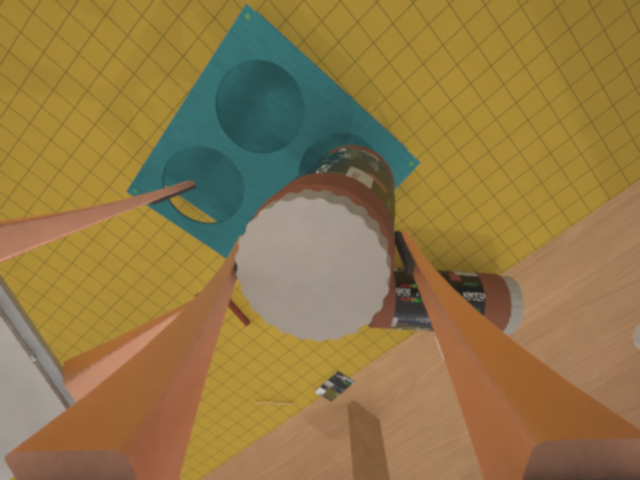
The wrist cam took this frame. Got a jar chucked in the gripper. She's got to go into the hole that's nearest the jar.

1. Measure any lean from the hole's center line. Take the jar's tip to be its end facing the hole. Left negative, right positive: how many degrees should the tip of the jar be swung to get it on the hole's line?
-9°
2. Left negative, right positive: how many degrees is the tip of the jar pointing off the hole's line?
9°
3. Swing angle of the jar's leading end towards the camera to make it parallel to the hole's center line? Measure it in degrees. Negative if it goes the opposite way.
8
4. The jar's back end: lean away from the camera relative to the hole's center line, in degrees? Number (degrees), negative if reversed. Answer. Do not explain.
-8
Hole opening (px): [339, 174]
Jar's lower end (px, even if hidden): [351, 188]
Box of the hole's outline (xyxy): [298, 132, 380, 212]
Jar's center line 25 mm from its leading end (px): [347, 197]
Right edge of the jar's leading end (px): [391, 181]
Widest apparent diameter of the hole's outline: 83 px
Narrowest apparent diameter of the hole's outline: 79 px
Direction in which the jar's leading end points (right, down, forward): [0.19, -0.35, 0.92]
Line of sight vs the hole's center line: 17°
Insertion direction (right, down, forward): [0.00, -0.44, 0.90]
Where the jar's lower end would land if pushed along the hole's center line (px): [348, 174]
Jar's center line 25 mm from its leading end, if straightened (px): [354, 201]
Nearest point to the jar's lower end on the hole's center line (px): [342, 189]
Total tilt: 12°
